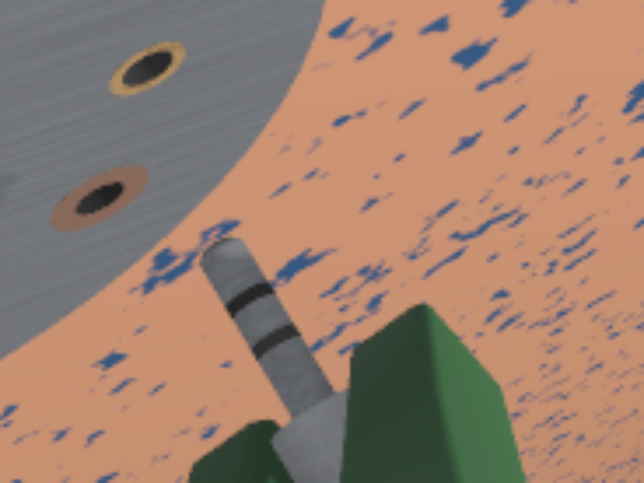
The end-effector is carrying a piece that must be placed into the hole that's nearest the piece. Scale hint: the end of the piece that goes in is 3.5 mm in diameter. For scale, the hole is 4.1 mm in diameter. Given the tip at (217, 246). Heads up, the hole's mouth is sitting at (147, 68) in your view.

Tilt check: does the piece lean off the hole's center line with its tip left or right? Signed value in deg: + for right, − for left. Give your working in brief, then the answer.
Tip at (217, 246)
10 mm back along its center line: (290, 366)
If it were straight, that would be at (288, 365)
The difference has a component of 0.7 px right
At about 14.56 px/mm, that's 0.7 / 14.56 = 0.0 mm
Its back end leans asin(0.0 / 10) = 0° that way
Answer: 0
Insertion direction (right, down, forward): [-0.51, -0.84, 0.21]
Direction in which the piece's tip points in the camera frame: [-0.52, -0.84, 0.18]
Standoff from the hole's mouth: 13.8 mm
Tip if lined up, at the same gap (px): (243, 227)
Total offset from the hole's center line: 2.3 mm
